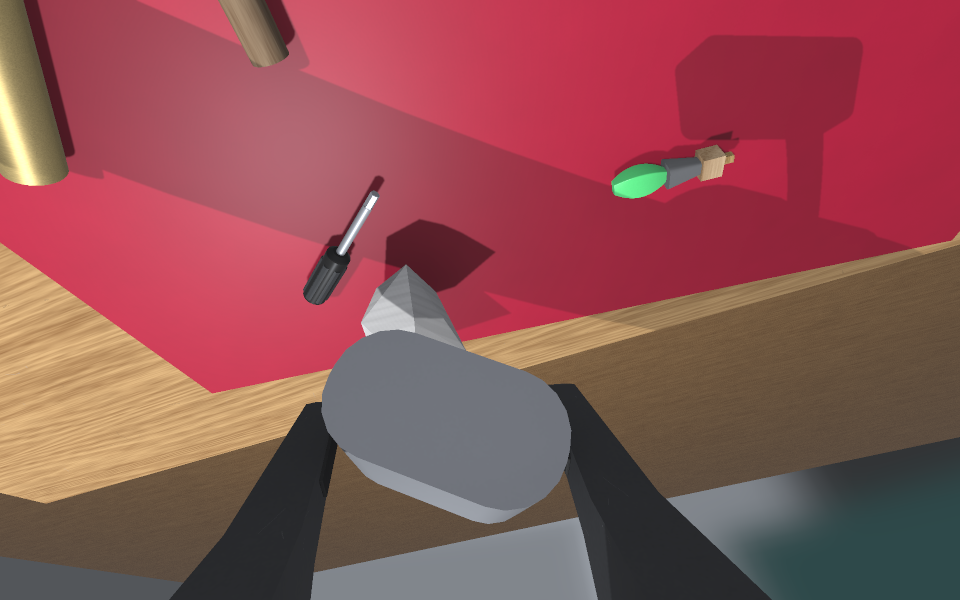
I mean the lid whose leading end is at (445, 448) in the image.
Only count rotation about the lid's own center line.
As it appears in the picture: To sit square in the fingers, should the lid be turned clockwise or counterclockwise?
counterclockwise
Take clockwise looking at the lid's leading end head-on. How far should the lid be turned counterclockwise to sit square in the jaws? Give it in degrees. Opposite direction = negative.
-24
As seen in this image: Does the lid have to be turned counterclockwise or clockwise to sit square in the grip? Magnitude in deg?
counterclockwise, 24 degrees
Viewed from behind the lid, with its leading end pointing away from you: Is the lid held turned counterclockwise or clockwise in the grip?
clockwise
